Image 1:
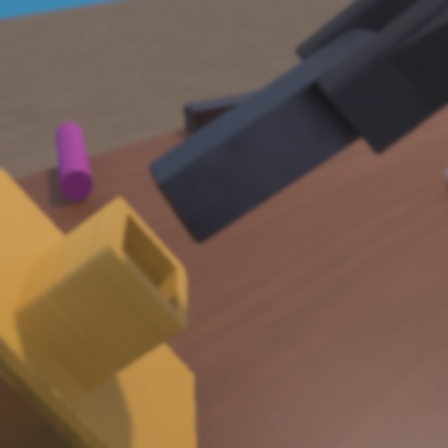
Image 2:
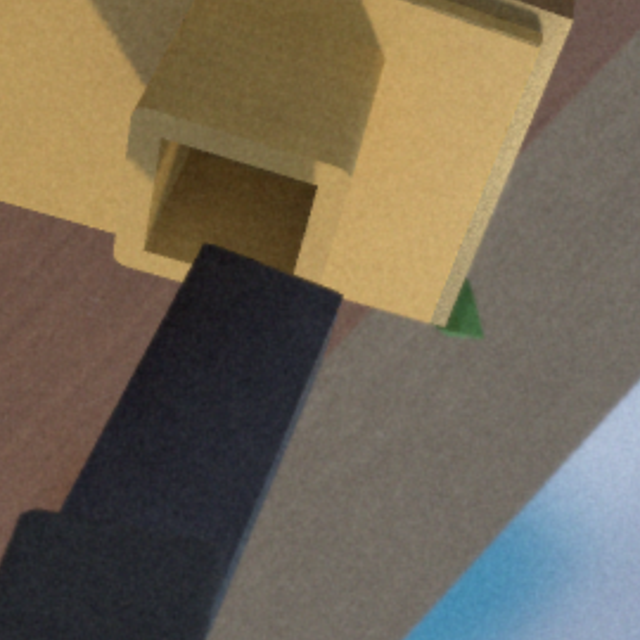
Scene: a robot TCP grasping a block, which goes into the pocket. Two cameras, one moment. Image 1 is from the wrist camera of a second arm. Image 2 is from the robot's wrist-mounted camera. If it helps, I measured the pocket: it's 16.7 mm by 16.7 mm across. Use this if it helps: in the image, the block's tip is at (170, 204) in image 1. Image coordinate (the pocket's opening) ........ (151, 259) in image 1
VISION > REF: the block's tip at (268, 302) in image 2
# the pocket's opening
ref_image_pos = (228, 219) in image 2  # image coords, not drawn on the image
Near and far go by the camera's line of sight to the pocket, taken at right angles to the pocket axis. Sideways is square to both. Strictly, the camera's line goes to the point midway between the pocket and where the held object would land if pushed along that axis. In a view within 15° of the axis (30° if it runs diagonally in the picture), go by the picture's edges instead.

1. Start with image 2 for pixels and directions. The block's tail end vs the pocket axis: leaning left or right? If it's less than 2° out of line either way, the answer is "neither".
Left
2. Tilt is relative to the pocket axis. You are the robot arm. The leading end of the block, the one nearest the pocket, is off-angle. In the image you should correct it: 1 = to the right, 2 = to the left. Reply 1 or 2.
2
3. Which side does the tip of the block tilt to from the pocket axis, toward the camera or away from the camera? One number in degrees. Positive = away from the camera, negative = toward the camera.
-11
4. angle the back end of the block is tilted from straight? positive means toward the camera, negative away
-11°
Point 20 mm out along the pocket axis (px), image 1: (230, 203)
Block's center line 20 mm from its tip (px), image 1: (256, 148)
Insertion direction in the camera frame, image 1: [-0.77, 0.59, 0.25]
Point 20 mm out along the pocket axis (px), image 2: (177, 346)
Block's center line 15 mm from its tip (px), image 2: (213, 419)
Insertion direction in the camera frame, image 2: [0.03, -0.69, 0.72]
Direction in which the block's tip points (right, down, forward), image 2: [0.20, -0.77, 0.61]
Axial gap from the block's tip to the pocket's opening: 11 mm
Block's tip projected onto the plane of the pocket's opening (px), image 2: (289, 237)
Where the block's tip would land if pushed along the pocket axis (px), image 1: (129, 234)
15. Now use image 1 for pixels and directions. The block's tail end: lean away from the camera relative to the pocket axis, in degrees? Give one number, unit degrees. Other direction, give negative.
13
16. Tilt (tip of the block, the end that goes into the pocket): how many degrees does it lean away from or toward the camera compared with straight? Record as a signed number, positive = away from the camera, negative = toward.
-13°
